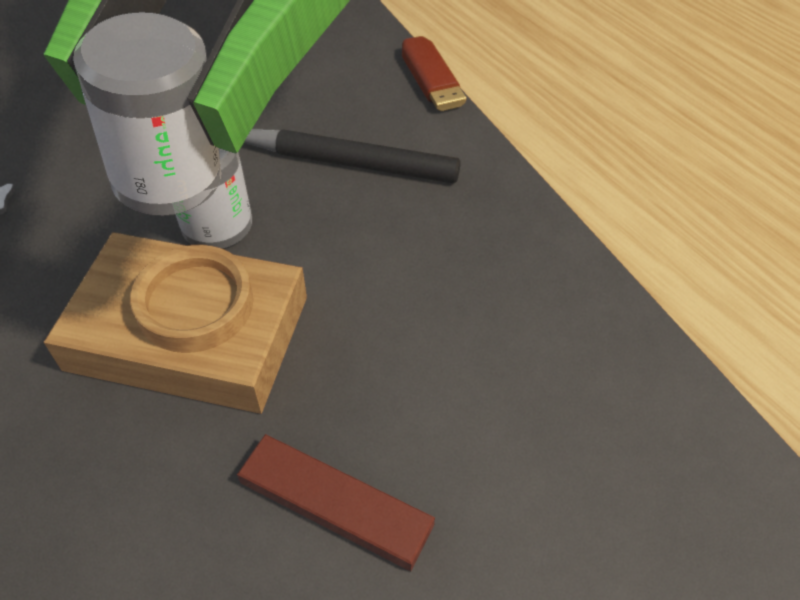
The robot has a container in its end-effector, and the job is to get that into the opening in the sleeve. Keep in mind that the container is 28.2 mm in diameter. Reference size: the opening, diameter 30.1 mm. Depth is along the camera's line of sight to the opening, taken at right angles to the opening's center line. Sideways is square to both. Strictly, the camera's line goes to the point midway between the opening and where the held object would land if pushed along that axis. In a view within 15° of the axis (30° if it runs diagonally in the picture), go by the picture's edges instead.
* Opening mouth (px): [190, 288]
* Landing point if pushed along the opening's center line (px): [209, 310]
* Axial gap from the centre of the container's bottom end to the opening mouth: 57 mm
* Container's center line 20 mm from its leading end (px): [155, 121]
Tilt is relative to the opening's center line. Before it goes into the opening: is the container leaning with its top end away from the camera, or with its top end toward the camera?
toward
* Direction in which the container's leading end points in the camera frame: [-0.09, 0.58, 0.81]
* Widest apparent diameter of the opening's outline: 94 px
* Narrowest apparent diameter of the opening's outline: 69 px
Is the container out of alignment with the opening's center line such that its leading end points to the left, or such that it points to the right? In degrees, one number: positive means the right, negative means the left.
-4
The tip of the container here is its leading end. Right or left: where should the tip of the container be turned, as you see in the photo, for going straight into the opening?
right
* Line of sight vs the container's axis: 45°
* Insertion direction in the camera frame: [0.00, 0.61, 0.79]
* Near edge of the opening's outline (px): [201, 322]
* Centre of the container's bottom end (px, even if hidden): [167, 180]
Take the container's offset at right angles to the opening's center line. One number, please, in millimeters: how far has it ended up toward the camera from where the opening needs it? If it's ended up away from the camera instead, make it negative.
+11 mm
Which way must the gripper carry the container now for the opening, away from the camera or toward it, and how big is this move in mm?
Away from the camera, 11 mm.
